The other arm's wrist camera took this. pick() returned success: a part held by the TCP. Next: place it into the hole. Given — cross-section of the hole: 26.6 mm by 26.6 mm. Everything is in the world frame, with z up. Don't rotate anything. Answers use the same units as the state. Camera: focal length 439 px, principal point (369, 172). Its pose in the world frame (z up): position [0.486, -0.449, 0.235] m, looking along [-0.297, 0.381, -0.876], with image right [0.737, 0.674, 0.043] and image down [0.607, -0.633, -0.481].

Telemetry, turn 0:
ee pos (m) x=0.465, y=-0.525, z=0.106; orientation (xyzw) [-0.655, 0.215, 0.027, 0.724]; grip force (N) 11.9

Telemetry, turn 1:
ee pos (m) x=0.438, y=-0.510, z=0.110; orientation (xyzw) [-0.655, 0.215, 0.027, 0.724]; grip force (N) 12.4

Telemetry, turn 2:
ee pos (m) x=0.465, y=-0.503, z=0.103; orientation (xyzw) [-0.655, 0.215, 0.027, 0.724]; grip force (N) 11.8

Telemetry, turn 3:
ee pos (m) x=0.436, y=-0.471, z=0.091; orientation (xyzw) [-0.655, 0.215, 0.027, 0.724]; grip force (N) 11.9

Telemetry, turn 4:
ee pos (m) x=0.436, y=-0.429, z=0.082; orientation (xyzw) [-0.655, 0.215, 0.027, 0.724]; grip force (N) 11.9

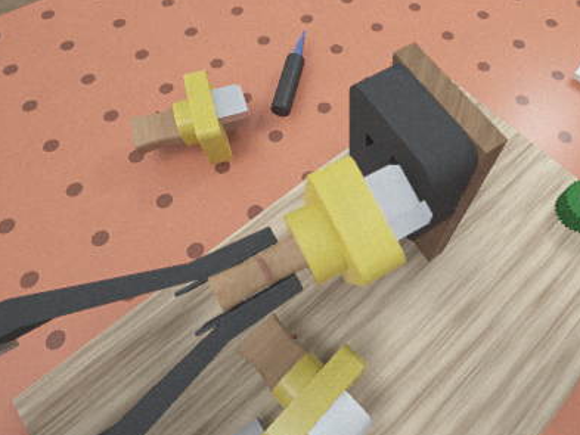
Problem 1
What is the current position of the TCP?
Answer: x=0.436, y=-0.429, z=0.082
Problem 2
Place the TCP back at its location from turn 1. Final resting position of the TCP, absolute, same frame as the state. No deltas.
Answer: x=0.438, y=-0.510, z=0.110
